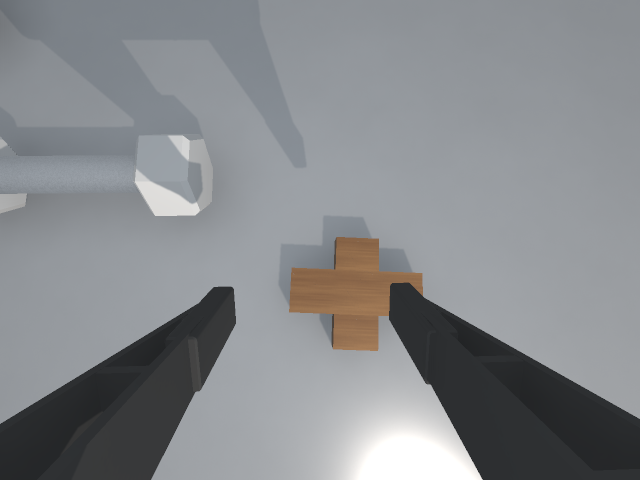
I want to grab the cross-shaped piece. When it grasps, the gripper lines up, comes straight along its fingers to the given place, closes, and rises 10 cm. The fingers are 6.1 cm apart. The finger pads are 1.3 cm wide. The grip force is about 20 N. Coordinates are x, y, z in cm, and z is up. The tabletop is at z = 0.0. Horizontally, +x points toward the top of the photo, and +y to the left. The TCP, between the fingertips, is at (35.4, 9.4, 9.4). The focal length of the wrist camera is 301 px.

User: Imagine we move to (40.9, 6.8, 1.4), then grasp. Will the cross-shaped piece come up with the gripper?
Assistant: No.

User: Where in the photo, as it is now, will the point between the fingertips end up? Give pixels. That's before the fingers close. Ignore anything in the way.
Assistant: (350, 215)

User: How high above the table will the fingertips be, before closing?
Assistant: 1.4 cm
